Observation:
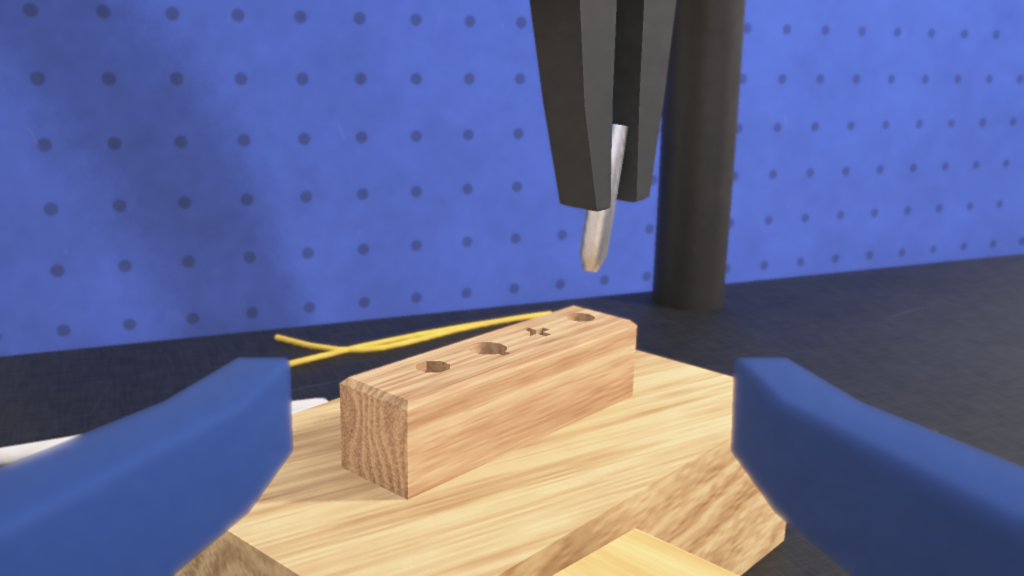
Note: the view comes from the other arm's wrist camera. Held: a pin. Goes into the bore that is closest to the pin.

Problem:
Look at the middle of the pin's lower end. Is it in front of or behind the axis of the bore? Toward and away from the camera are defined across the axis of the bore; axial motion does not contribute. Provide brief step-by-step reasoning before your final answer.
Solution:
Bottom at [590, 270], bore at [580, 317]
Gap along the axis ≈ 14.5 mm
Pushed straight in, it lands at [588, 315]
Its miss has a component of 2.5 px away from the viewer
Scale that way ≈ 0.93 px/mm
Offset = 2.5 / 0.93 = 2.7 mm
Answer: behind
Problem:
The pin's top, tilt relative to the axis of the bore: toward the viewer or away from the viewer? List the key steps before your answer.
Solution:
If it were straight, the pin would be seen about 76° from end-on
It's seen about 82° from end-on
Its top leans 82 - 76 = 6° away from the viewer, so its bottom points toward the viewer
Answer: away
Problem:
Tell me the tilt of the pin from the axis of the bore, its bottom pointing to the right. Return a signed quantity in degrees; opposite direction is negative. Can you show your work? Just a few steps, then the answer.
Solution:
Bottom at [590, 270]
30 mm back along its center line: [606, 174]
If it were straight, that would be at [594, 174]
The difference has a component of 11.3 px to the right
At about 3.3 px/mm, that's 11.3 / 3.3 = 3.4 mm
Its top leans asin(3.4 / 30) = 7° that way, so its bottom points to the left
Answer: -7
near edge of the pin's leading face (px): [590, 271]
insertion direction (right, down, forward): [-0.02, 0.96, 0.27]
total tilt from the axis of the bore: 9 degrees
